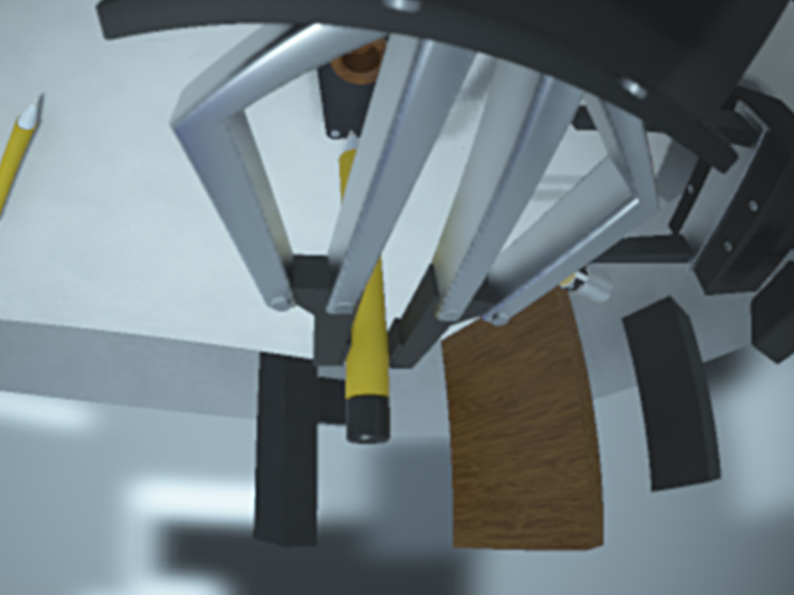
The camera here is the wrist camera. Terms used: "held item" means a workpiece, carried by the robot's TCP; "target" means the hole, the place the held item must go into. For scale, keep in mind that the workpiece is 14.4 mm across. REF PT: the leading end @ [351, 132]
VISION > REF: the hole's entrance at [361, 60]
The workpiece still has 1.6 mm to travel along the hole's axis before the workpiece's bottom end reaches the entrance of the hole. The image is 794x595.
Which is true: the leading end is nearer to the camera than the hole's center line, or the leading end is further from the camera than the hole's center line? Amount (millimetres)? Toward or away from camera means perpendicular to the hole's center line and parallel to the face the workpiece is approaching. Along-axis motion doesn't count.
further, 38 mm
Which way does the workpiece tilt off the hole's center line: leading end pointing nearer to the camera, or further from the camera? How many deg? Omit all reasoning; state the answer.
nearer, 2°
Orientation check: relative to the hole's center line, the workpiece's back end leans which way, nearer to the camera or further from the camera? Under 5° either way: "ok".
ok
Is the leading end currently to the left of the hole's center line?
yes
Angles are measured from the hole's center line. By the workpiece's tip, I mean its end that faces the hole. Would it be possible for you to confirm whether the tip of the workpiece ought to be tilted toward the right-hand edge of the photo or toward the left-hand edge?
It ought to be tilted toward the left-hand edge.
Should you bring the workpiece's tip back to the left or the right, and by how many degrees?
The left, 2°
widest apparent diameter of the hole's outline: 39 px
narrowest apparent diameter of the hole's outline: 31 px
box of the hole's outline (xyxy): [342, 44, 380, 75]
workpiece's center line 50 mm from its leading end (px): [359, 209]
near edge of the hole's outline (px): [358, 44]
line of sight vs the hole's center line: 27°
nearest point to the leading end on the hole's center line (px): [362, 61]
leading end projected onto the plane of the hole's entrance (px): [351, 130]
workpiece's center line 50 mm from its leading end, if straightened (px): [361, 205]
